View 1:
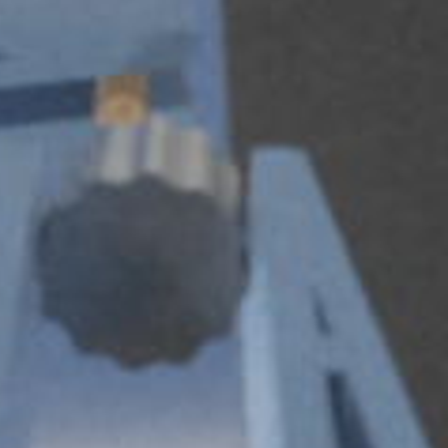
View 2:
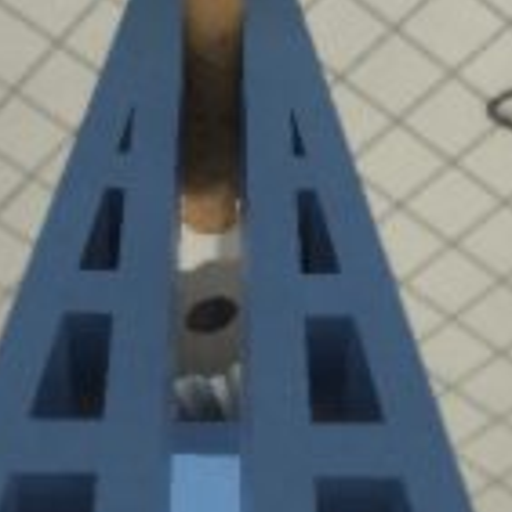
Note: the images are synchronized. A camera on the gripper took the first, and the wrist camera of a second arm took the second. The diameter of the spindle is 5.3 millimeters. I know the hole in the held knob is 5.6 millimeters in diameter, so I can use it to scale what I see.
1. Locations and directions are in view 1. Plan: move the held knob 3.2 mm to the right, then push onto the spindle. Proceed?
No. That move goes the wrong way. Swing the held knob's tail end 3 deg to the right and 17 deg further from the camera, pivoting on its leading end. Move the held knob 3.2 mm to the left. Then slide it straight on.
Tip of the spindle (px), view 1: (120, 115)
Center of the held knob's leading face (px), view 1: (149, 208)
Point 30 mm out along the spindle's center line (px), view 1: (109, 319)
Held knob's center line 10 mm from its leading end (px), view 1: (143, 252)
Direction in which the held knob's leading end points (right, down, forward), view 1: [0.05, -0.38, 0.93]
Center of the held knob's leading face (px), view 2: (211, 314)
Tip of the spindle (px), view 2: (210, 217)
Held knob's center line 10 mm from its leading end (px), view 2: (238, 384)
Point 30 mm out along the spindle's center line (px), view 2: (206, 437)
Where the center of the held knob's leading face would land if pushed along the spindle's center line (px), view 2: (213, 197)
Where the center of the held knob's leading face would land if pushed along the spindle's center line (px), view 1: (151, 114)
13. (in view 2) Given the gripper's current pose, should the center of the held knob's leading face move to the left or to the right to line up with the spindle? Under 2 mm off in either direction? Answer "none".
none
